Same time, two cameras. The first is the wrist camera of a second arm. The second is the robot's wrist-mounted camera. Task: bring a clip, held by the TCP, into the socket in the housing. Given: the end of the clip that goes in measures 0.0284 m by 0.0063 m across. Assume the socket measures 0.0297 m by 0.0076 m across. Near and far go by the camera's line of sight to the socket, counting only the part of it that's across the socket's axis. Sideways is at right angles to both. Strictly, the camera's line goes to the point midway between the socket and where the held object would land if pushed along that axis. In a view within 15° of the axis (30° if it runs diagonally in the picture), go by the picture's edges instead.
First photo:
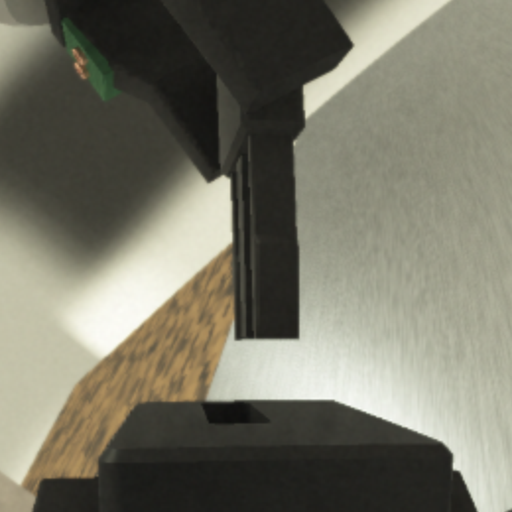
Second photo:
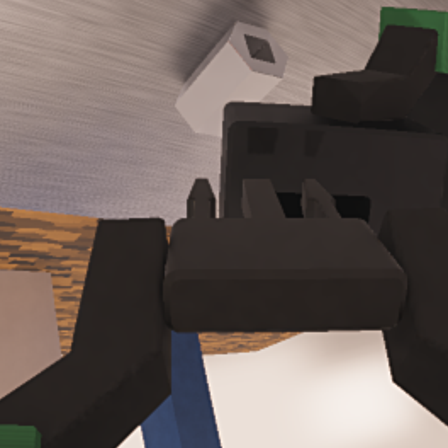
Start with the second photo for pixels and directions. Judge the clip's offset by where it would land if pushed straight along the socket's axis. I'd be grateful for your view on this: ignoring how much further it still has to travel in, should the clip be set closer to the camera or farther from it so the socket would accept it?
farther
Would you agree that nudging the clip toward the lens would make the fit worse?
Yes
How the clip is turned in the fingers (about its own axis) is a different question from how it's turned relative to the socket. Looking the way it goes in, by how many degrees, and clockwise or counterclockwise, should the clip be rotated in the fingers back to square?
It should be rotated 2° counterclockwise back to square.
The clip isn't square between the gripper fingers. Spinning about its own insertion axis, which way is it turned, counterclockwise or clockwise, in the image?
clockwise
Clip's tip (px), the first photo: x=263, y=339
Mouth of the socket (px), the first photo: x=231, y=411
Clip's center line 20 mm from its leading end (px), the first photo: x=260, y=215
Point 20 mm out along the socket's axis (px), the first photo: x=229, y=267
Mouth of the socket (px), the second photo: x=309, y=209
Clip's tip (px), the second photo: x=255, y=192
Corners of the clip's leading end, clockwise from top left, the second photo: x=195, y=177, x=315, y=178, x=314, y=206, x=195, y=206
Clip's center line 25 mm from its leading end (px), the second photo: x=267, y=232
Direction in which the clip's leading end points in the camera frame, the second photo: [-0.02, -0.35, 0.94]
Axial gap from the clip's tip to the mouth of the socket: 10.0 mm
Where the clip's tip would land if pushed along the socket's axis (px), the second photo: x=252, y=180
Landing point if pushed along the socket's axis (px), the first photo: x=264, y=402
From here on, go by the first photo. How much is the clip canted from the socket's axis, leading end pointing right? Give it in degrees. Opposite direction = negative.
0
